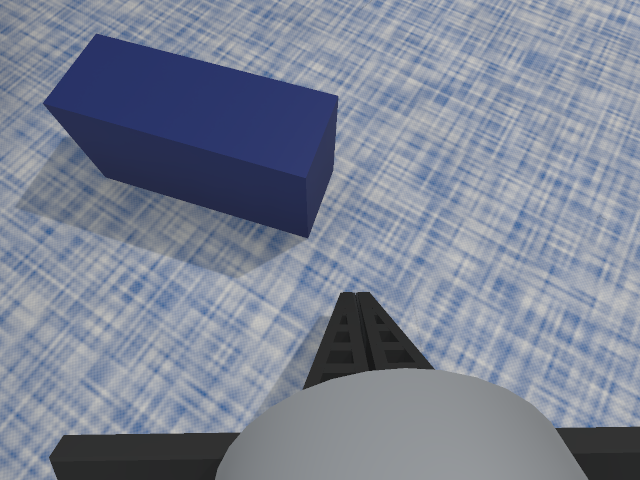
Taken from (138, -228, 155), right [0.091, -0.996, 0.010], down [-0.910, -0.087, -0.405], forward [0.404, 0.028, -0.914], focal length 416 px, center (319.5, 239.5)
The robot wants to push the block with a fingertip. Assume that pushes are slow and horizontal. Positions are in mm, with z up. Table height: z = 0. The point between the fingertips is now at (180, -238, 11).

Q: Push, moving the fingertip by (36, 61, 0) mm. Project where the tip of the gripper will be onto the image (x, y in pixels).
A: (206, 195)

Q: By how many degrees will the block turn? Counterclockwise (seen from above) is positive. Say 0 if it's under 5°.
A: 0
